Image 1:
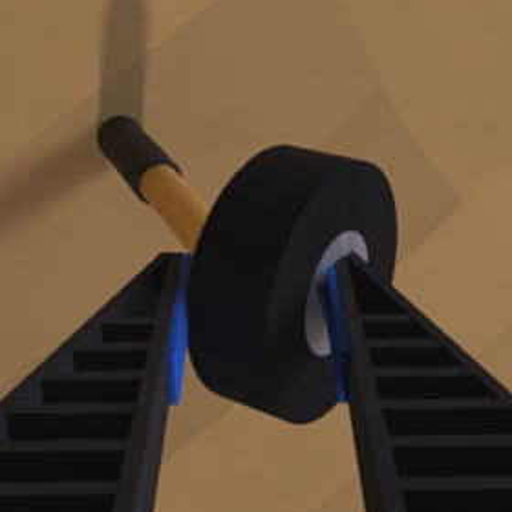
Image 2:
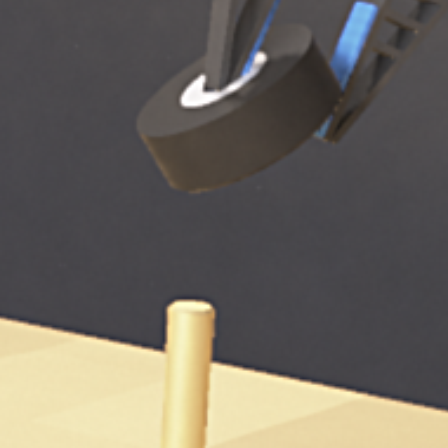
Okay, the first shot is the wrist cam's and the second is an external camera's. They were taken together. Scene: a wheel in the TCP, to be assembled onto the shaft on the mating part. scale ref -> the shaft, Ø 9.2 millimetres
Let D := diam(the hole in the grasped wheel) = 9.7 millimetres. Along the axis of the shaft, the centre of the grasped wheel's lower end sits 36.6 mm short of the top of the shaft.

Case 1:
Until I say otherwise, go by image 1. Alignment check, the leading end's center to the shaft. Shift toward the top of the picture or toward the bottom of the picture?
down

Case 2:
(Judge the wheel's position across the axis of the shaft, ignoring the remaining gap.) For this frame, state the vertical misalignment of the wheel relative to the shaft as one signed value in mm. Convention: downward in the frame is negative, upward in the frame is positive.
+13 mm

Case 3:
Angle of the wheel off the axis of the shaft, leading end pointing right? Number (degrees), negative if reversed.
-35.0

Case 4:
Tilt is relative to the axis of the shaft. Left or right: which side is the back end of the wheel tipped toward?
Right

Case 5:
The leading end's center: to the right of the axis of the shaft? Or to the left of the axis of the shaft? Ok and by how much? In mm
6 mm left
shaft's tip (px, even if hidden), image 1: (217, 251)
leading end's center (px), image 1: (259, 270)
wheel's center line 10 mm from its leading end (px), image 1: (317, 287)
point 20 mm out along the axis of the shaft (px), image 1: (255, 295)
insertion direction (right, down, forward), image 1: [-0.39, -0.34, 0.86]
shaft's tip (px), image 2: (192, 305)
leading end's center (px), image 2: (256, 135)
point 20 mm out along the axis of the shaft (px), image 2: (198, 207)
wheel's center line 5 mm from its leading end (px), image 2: (244, 115)
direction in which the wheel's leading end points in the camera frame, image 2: [0.48, 0.83, 0.27]
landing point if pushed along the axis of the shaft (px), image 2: (244, 319)
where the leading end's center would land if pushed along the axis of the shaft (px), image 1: (187, 191)
